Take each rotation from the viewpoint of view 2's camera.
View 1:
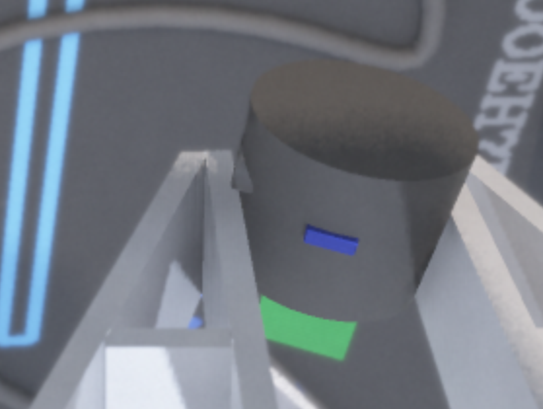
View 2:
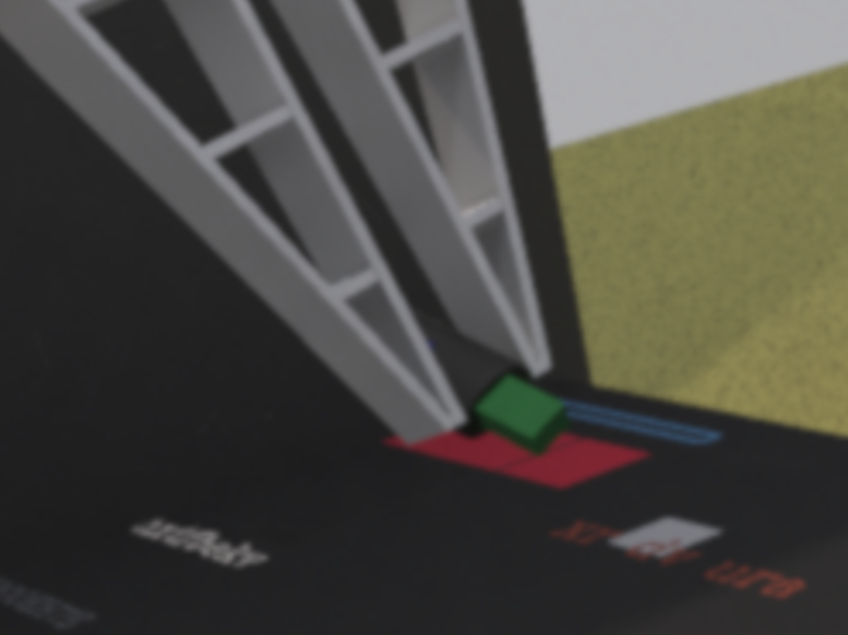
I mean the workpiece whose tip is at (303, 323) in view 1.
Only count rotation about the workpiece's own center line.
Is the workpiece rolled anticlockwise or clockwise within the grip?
Anticlockwise
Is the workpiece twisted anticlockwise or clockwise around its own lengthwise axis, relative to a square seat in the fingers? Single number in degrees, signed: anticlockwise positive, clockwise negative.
17
